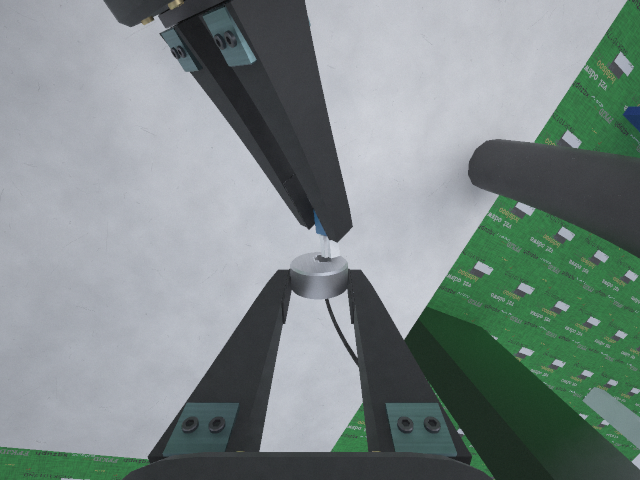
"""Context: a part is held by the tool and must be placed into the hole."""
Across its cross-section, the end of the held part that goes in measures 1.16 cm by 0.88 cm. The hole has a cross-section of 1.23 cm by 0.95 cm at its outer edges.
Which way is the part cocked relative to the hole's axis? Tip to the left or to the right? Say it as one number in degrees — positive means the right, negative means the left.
5
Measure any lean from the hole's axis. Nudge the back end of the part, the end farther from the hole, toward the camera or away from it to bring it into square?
Toward the camera
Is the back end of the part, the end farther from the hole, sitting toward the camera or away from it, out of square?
Away from it
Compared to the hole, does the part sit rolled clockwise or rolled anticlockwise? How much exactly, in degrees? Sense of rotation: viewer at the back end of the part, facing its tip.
Anticlockwise, 21 degrees
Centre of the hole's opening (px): (323, 258)
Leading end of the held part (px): (330, 255)
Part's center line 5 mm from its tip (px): (330, 248)
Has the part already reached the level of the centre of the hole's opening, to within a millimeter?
Yes
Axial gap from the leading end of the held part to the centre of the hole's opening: 1 mm
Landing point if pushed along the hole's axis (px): (330, 256)
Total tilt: 7 degrees
